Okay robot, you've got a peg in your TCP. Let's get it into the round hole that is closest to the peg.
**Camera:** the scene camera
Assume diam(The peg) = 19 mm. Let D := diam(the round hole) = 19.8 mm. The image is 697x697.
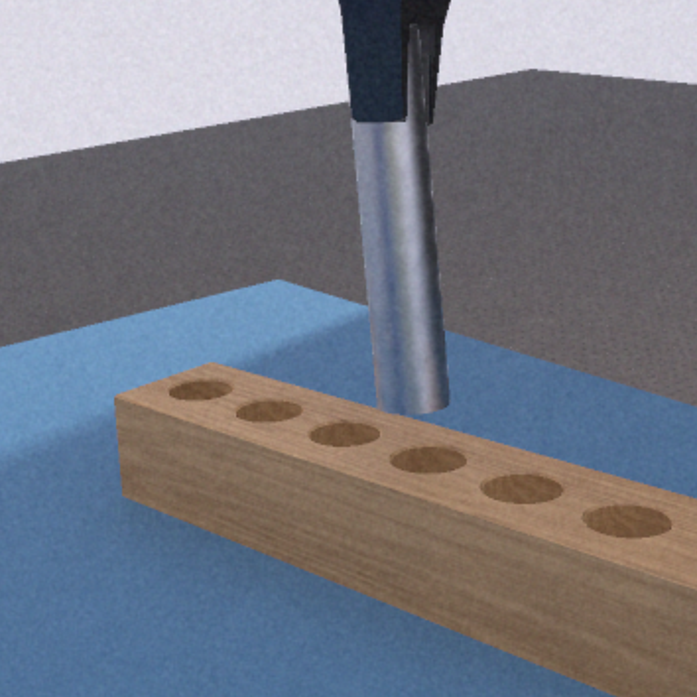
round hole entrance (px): (428, 458)
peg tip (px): (413, 404)
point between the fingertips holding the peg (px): (393, 124)
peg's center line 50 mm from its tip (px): (397, 216)
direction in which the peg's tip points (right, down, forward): [0.10, 0.99, 0.13]
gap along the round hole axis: 16.7 mm
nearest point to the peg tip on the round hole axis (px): (426, 398)
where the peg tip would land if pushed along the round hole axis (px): (416, 464)
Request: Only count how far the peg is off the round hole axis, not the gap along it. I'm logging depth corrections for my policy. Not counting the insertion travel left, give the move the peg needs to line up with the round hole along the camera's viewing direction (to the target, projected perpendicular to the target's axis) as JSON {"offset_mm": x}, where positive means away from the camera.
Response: {"offset_mm": 4.1}
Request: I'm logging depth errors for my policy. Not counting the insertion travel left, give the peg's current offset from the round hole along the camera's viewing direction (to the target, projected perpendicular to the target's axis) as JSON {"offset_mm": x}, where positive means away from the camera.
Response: {"offset_mm": -4.1}
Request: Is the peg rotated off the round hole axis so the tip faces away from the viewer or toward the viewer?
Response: toward
